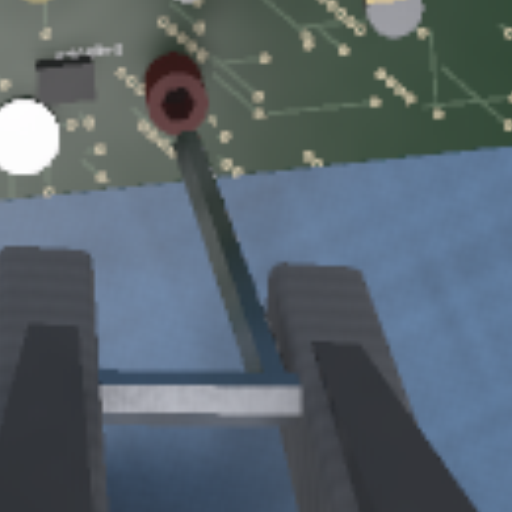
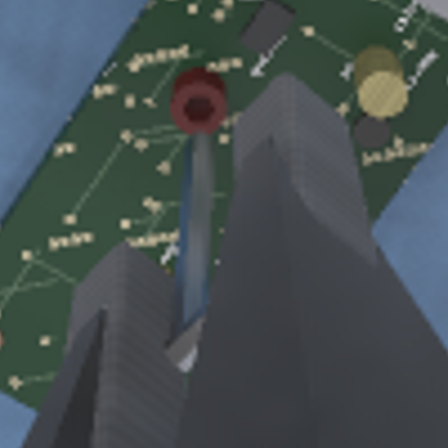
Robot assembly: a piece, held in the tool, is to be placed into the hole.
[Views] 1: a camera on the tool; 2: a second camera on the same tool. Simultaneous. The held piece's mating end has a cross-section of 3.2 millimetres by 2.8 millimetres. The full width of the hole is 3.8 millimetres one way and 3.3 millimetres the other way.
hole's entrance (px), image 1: (177, 104)
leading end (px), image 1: (187, 145)
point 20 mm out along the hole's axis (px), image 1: (202, 210)
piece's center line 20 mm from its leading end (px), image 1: (227, 260)
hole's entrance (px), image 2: (199, 109)
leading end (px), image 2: (199, 142)
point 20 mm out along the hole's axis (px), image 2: (197, 188)
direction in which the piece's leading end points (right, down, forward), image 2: [0.01, -0.31, 0.95]
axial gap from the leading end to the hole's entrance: 8.7 mm
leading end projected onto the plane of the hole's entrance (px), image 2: (200, 110)
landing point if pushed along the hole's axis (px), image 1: (177, 102)
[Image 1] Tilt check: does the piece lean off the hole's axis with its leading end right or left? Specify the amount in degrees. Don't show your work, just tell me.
left, 3°
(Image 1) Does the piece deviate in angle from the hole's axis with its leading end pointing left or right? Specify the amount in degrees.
left, 3°
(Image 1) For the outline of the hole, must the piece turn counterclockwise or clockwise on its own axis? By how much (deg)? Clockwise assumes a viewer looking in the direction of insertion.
Hard to tell from this view: somewhere between 2° counterclockwise and 33° counterclockwise. I'd look again from closer, or from another side.
